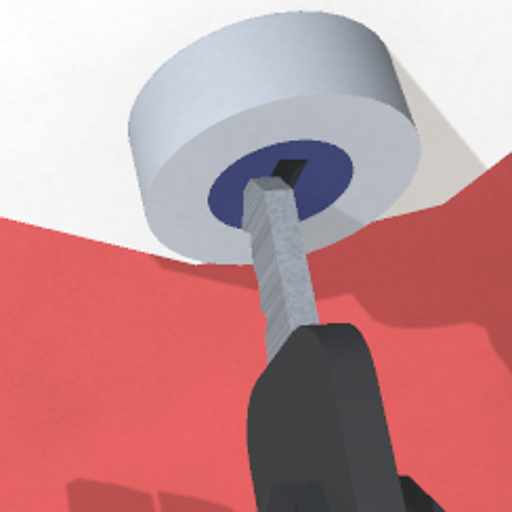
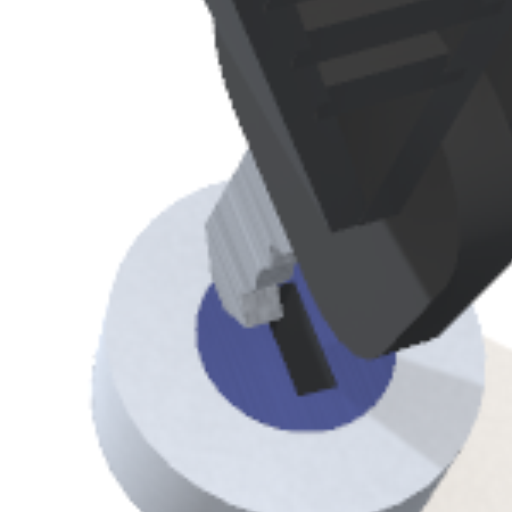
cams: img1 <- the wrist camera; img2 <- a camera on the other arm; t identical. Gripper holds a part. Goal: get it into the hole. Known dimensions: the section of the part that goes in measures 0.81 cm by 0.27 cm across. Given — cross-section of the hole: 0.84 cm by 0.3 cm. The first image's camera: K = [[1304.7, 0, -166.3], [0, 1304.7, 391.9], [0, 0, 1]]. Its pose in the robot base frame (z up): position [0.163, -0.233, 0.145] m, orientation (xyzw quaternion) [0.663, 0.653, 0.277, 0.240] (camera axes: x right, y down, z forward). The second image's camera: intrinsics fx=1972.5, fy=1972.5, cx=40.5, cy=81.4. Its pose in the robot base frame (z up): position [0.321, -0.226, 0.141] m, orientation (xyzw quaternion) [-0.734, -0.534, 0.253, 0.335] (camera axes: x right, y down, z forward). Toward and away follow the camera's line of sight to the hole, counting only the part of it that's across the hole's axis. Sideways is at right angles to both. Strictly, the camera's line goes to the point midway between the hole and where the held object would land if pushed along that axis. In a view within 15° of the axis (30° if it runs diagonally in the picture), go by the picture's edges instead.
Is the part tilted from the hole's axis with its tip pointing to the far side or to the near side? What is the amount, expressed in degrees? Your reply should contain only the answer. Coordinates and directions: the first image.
8.0° to the near side
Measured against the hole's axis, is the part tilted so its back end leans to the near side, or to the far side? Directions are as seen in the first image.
far side
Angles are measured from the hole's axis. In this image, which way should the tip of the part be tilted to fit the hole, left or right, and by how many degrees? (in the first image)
Left, 3.8 degrees
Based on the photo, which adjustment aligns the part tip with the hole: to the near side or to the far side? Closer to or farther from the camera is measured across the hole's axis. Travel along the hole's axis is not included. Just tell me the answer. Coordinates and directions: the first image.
far side
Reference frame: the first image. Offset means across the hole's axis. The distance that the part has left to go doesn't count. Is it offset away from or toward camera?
Toward
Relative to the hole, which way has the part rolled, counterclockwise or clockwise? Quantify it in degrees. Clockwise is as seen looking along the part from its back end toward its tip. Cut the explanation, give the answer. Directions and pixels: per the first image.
3.5° counterclockwise
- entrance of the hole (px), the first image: [279, 186]
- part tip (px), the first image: [261, 184]
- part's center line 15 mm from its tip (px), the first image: [288, 325]
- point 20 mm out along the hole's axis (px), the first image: [327, 356]
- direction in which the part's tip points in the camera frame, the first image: [-0.05, -0.93, 0.36]
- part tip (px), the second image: [235, 287]
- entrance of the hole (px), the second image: [296, 338]
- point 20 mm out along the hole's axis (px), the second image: [356, 193]
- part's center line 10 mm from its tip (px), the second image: [268, 237]
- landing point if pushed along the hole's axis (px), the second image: [229, 304]
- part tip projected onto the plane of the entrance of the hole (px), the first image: [255, 163]
